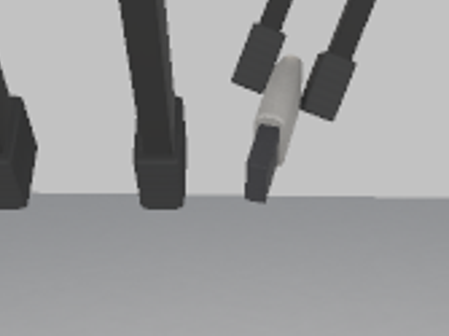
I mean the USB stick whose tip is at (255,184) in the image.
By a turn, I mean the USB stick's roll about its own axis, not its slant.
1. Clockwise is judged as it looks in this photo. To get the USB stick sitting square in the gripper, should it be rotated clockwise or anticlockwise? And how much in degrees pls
15 deg clockwise

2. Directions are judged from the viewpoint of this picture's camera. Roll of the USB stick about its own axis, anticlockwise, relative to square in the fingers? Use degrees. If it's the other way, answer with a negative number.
15

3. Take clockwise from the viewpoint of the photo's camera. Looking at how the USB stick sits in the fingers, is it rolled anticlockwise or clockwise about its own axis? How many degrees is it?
15 deg anticlockwise
